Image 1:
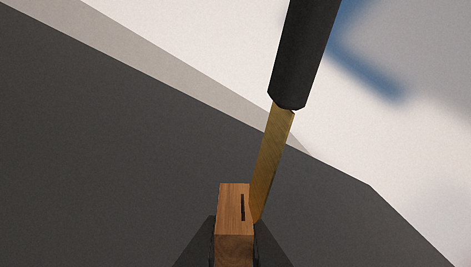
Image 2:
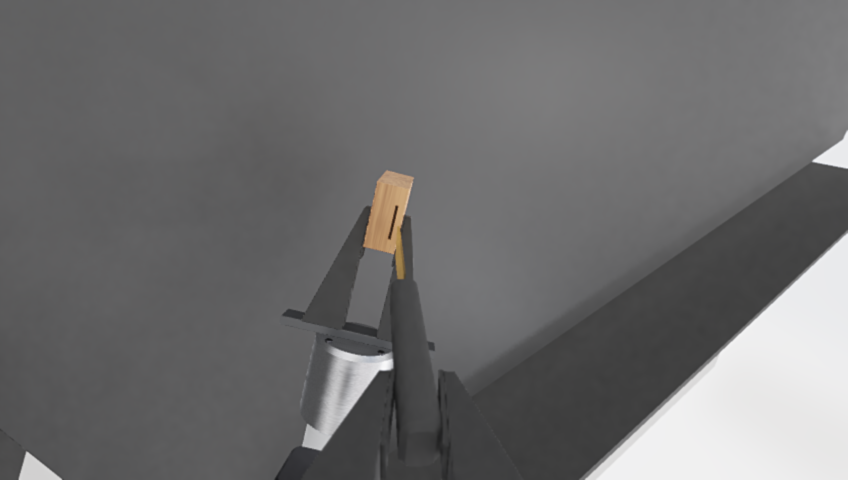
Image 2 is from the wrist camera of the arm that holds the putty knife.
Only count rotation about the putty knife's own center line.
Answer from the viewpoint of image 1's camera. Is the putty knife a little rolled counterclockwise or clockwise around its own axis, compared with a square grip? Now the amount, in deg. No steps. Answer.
3° clockwise
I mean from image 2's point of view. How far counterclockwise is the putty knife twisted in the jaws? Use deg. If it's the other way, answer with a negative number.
-3
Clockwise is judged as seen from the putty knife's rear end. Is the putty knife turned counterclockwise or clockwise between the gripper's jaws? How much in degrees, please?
3° clockwise
